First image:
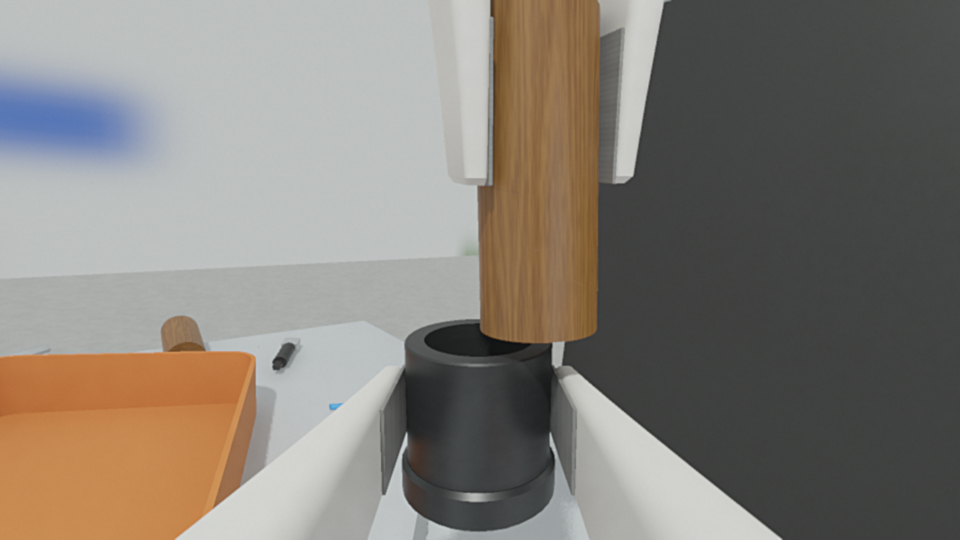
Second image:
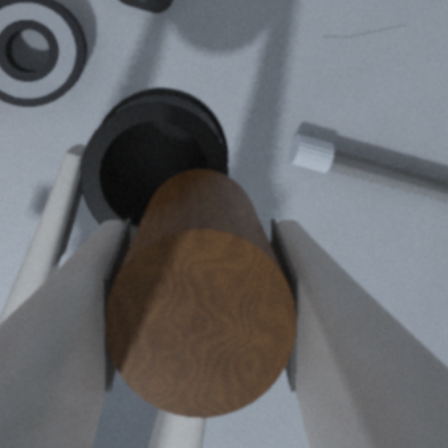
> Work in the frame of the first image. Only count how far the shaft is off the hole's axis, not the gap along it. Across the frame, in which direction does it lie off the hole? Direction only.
right
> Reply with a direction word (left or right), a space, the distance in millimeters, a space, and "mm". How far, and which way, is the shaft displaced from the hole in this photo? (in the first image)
right 13.6 mm
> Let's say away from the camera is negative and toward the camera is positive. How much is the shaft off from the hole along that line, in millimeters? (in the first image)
+6.2 mm
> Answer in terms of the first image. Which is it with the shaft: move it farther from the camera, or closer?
Move it farther from the camera, 6.2 mm.
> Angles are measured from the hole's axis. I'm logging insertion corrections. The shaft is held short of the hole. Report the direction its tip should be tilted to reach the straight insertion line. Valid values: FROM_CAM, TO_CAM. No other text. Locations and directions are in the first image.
FROM_CAM
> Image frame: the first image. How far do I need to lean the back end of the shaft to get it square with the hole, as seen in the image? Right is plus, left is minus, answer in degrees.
2°
